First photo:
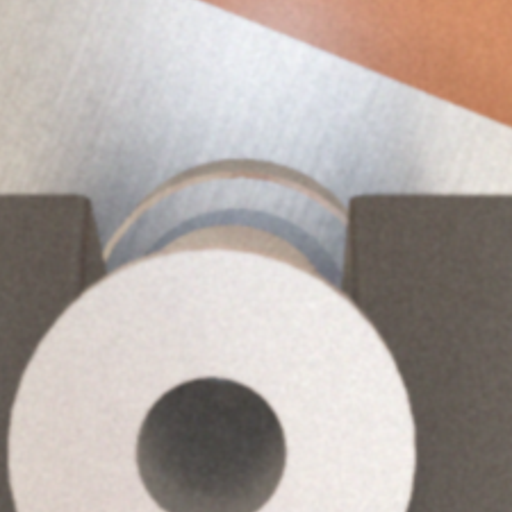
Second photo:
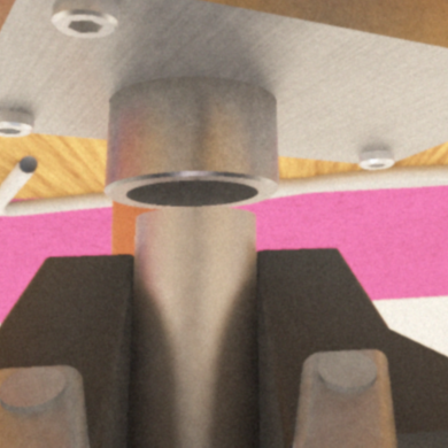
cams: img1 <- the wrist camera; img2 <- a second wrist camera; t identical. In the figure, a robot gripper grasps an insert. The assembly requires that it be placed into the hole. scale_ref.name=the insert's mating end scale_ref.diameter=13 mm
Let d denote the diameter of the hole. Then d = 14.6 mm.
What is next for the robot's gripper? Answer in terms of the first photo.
It's lined up and straight, so slide it straight in.
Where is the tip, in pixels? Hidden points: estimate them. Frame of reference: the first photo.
[229, 330]
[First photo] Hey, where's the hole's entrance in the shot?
[237, 323]
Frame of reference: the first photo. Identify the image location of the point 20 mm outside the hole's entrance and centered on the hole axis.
[227, 399]
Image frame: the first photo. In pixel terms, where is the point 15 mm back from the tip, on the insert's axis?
[221, 387]
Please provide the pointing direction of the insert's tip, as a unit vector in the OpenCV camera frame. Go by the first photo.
[0.00, 0.00, 1.00]
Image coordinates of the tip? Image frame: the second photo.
[196, 217]
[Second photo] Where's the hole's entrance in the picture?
[193, 194]
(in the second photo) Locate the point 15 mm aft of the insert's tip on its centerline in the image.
[194, 366]
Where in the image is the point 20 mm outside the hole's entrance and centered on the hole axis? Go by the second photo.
[190, 392]
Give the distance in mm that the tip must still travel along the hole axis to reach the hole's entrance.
2.6 mm
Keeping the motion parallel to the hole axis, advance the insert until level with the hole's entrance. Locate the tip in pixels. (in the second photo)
[196, 194]
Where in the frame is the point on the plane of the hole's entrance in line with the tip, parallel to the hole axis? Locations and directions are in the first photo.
[230, 322]
